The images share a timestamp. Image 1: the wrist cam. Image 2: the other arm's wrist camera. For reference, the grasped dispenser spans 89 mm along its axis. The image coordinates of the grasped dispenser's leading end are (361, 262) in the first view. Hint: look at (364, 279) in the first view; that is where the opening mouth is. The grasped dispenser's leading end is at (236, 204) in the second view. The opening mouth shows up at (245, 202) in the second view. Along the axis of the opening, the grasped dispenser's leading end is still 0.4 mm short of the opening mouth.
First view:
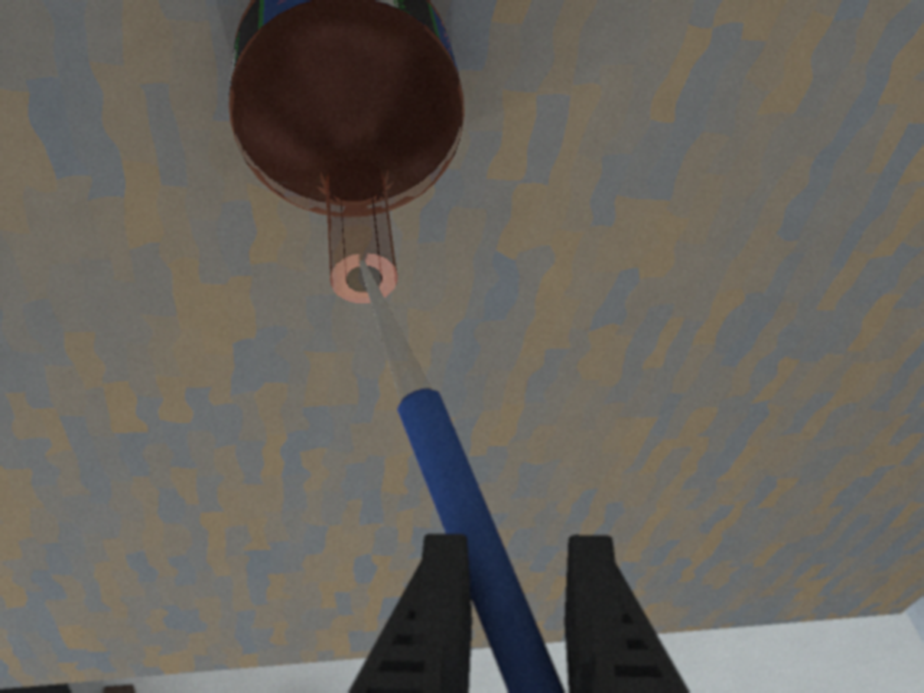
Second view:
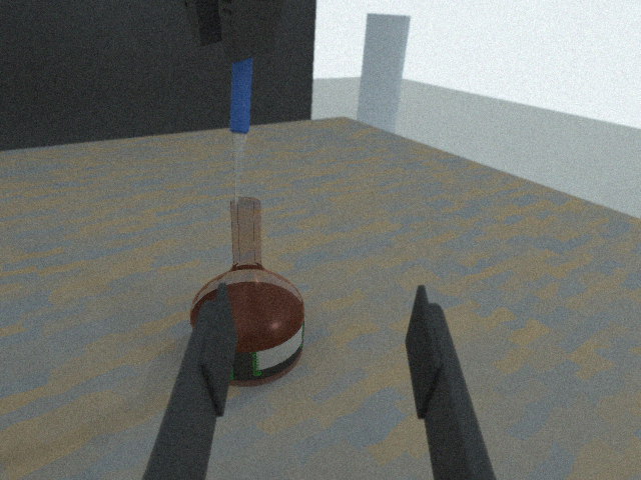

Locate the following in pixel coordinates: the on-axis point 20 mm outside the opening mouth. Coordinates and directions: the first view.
(371, 359)
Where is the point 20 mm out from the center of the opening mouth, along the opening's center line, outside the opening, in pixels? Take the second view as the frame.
(244, 155)
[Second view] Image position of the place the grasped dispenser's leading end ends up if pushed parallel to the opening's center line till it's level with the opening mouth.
(236, 205)
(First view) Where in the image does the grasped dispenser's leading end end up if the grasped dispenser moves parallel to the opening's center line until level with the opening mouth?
(361, 260)
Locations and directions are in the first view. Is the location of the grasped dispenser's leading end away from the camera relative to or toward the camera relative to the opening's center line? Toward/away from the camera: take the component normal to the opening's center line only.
toward
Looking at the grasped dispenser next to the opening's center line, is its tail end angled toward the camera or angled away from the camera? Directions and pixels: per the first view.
away
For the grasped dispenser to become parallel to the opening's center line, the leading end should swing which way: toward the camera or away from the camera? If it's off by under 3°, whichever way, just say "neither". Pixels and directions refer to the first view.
away
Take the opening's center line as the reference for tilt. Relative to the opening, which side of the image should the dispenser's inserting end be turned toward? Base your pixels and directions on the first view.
Right
